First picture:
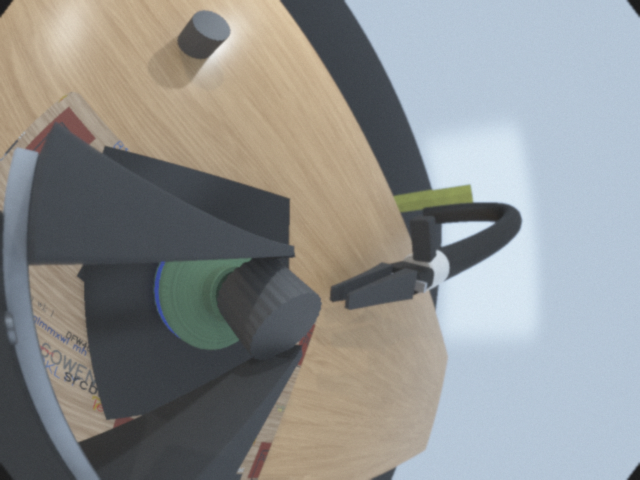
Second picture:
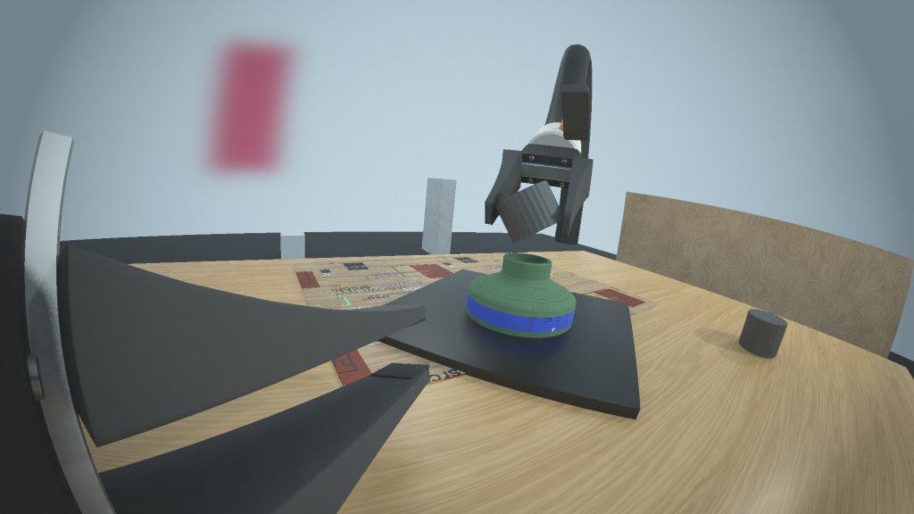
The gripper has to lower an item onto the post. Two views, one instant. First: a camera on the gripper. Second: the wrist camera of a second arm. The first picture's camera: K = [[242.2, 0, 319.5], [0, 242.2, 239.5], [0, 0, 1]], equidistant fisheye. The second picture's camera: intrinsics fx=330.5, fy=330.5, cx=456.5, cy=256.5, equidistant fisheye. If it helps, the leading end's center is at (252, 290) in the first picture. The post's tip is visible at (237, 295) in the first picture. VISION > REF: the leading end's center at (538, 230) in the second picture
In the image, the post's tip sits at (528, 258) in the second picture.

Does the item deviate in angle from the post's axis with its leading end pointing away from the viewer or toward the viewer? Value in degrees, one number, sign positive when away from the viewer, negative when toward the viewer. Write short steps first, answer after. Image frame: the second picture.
If it were straight, the item would be seen about 83° from end-on
It's seen about 89° from end-on
Its rear end leans 89 - 83 = 6° away from the viewer, so its leading end points toward the viewer
=> -6
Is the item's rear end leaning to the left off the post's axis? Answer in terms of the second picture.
yes
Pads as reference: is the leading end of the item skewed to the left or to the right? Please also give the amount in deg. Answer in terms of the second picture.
33° right
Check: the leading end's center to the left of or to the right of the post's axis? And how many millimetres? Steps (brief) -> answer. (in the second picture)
Leading end at (538, 230), post at (528, 258)
Gap along the axis ≈ 21.4 mm
Pushed straight on, it lands at (535, 258)
Its miss has a component of 7.0 px to the right
Scale that way ≈ 1.31 px/mm
Offset = 7.0 / 1.31 = 5.3 mm
=> 5.3 mm right
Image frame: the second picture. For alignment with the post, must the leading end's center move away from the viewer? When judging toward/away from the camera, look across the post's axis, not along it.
no
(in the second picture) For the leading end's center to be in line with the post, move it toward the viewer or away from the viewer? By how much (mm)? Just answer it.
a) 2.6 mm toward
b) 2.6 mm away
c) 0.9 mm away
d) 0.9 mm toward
a
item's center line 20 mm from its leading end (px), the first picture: (274, 314)
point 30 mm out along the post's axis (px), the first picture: (268, 300)
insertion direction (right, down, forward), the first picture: [-0.79, 0.09, 0.60]
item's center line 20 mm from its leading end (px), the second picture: (527, 206)
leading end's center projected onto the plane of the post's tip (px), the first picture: (232, 287)
